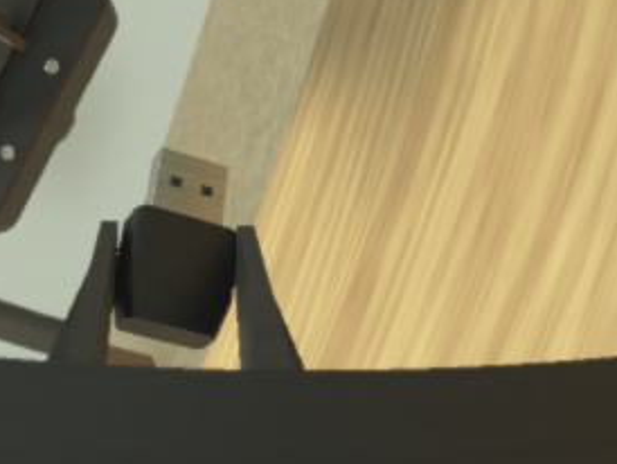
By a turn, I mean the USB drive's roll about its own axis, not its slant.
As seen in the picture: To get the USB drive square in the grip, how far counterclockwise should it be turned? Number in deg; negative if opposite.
18
